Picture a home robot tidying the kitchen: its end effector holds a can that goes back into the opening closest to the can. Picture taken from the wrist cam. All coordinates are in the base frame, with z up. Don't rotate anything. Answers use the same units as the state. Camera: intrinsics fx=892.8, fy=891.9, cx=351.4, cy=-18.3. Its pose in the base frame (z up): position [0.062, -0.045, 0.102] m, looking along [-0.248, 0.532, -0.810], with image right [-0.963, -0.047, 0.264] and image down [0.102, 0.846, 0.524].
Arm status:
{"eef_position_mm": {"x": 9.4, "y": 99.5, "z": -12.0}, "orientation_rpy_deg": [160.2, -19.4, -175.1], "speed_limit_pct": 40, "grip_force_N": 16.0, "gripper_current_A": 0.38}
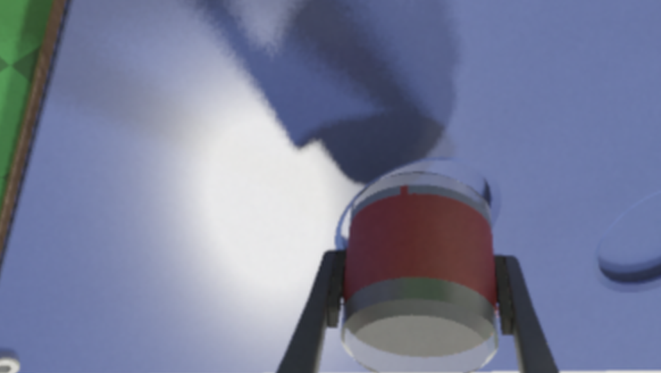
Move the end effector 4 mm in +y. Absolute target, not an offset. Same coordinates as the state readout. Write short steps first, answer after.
Now at {"x": 9.4, "y": 99.5, "z": -12.0}
Move by {"x": 0.0, "y": 4.0, "z": 0.0}
x: 9.4 + 0.0 = 9.4
y: 99.5 + 4.0 = 103.5
z: -12.0 + 0.0 = -12.0
Final answer: {"x": 9.4, "y": 103.5, "z": -12.0}

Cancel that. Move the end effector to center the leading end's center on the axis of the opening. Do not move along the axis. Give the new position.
{"x": 3.9, "y": 117.5, "z": -12.0}
